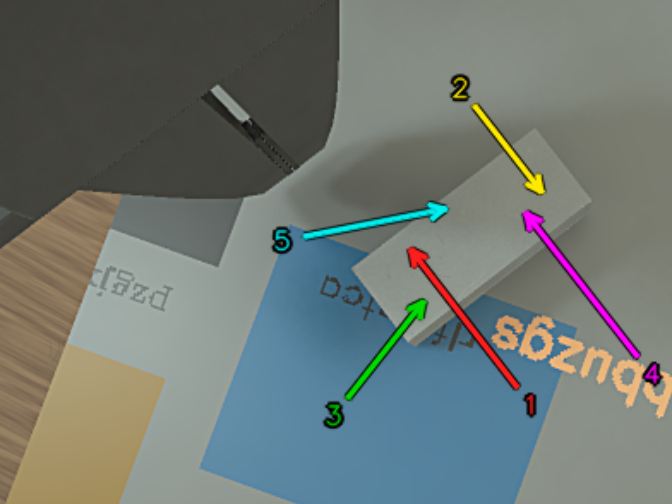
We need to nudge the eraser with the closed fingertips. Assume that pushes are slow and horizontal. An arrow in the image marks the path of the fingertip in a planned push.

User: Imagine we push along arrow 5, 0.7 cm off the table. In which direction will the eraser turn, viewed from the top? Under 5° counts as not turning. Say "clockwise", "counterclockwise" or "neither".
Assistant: neither
